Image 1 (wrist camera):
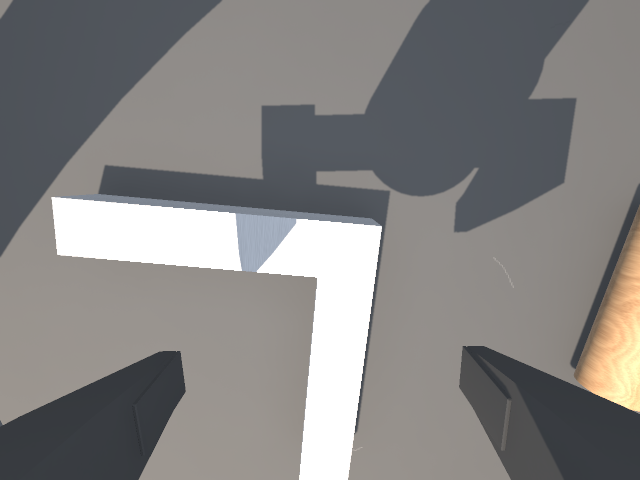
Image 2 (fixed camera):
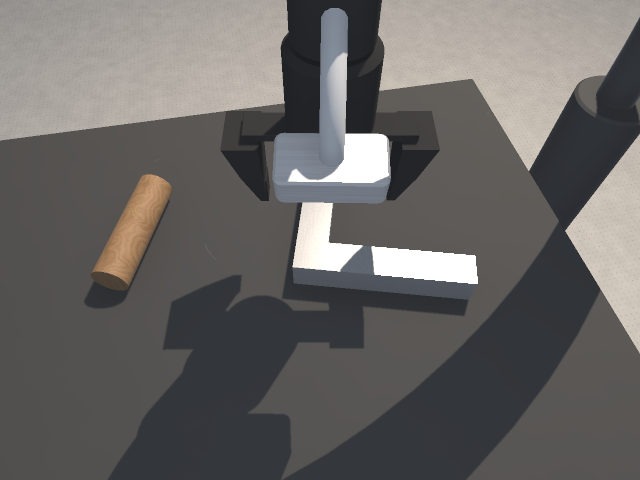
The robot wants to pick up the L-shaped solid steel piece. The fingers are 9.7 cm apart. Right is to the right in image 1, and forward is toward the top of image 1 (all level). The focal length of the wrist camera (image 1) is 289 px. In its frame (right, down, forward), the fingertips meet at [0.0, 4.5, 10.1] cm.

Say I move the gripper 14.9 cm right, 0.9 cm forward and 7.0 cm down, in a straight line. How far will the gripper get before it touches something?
About 12.6 cm

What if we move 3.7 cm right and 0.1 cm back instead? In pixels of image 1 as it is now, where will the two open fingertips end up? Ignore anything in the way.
[287, 373] and [565, 368]

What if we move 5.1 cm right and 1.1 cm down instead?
[328, 353] and [579, 348]
